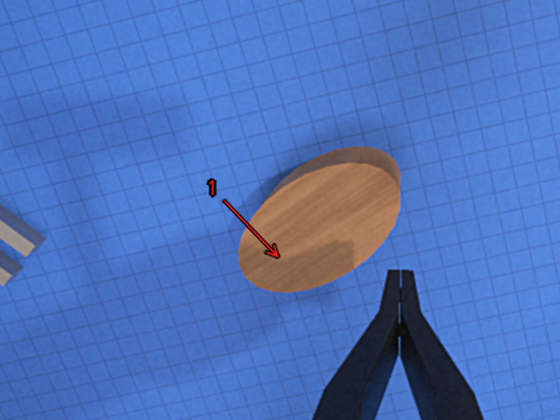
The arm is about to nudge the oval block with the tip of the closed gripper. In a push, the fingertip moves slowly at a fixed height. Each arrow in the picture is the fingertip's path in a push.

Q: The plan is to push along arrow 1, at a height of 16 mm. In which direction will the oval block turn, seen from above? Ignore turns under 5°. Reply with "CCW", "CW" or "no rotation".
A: CCW
